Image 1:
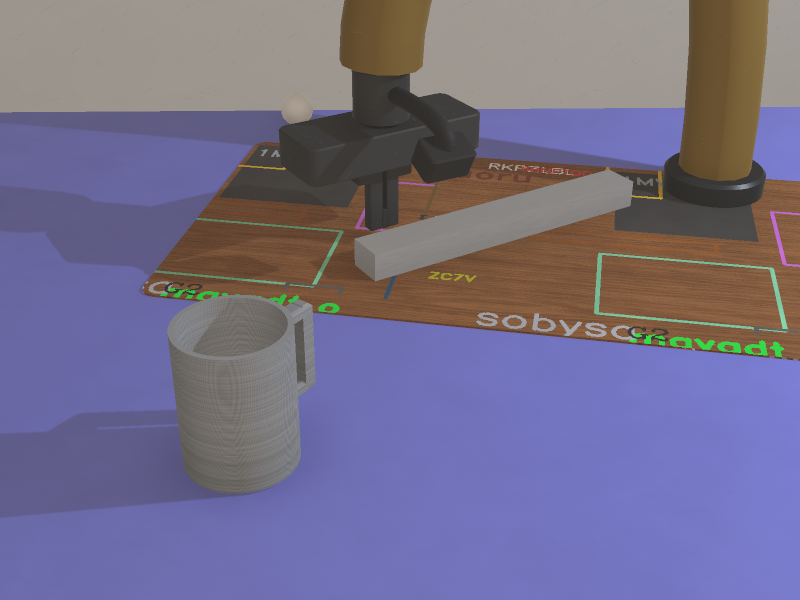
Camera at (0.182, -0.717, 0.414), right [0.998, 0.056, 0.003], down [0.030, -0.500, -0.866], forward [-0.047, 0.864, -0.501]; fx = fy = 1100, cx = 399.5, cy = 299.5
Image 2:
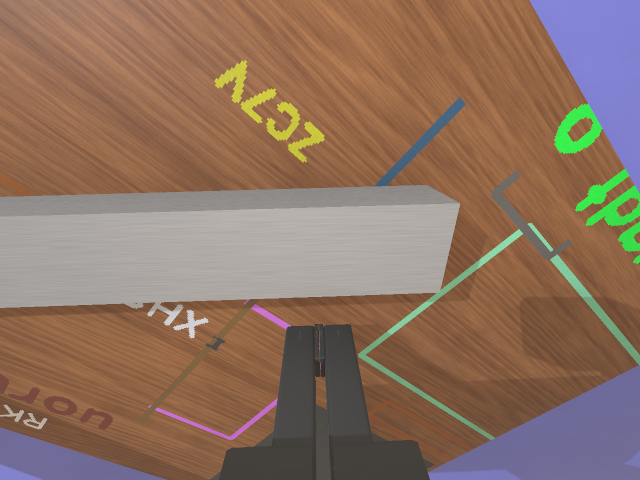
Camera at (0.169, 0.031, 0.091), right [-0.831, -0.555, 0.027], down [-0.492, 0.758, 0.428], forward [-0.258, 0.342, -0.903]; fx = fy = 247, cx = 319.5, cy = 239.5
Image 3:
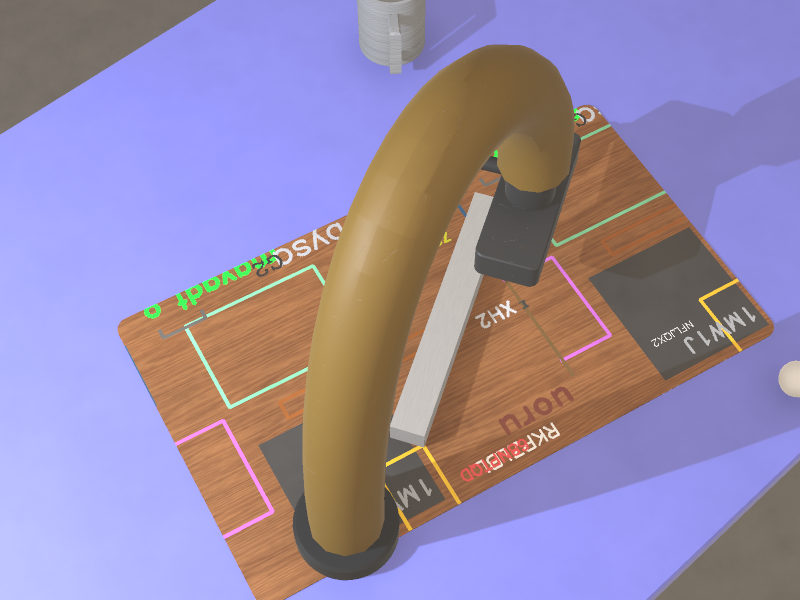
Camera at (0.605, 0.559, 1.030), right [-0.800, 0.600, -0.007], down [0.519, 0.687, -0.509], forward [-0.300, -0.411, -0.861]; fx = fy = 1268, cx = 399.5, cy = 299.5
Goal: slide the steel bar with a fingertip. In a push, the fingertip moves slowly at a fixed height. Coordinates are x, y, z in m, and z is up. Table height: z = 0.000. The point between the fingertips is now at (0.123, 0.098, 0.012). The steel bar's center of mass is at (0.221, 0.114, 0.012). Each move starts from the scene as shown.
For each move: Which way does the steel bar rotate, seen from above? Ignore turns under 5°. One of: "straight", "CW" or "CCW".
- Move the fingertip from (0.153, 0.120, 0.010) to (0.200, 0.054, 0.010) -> CCW
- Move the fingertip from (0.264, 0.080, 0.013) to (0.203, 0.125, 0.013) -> straight
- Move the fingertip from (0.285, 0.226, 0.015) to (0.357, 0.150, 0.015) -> CW
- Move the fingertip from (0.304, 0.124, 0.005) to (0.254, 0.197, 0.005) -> CCW
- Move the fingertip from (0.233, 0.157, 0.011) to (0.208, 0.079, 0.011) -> straight
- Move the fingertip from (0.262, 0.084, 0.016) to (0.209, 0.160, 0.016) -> CCW
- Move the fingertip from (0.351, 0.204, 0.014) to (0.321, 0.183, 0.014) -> straight
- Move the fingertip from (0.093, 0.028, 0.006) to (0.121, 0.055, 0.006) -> straight
